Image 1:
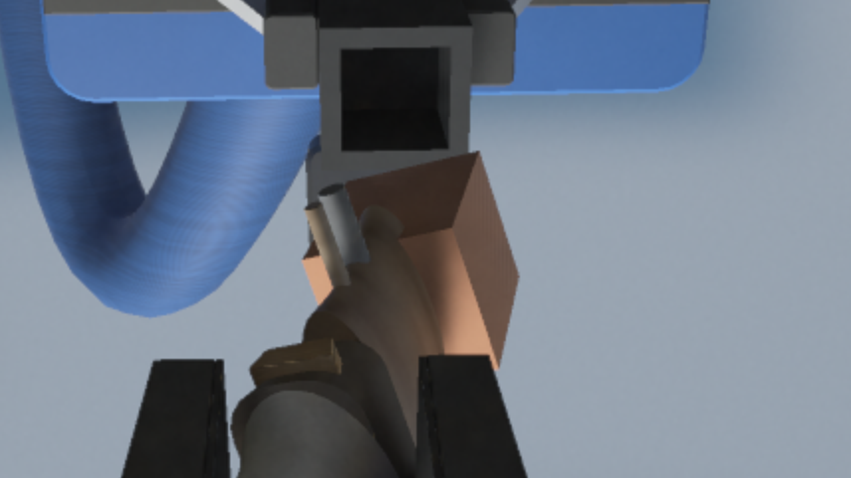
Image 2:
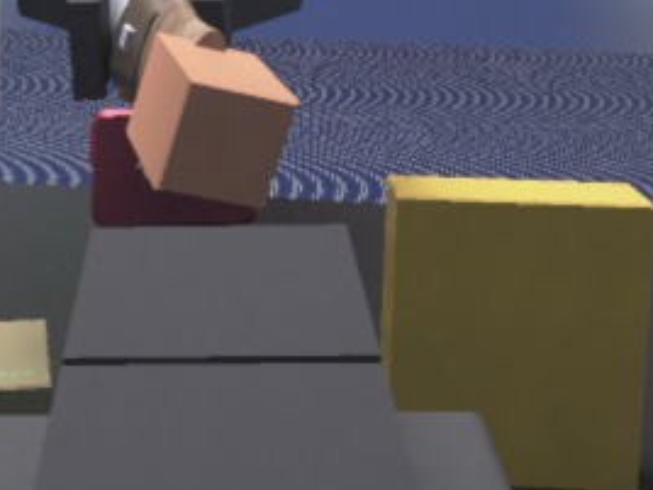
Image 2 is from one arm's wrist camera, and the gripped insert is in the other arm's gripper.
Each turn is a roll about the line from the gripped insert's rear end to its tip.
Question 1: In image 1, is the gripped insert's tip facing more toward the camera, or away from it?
Away

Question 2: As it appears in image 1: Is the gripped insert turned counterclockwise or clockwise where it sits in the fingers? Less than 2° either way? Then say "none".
Counterclockwise

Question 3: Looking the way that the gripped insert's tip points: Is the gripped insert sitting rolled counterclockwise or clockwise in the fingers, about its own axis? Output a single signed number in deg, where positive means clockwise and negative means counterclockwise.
-19
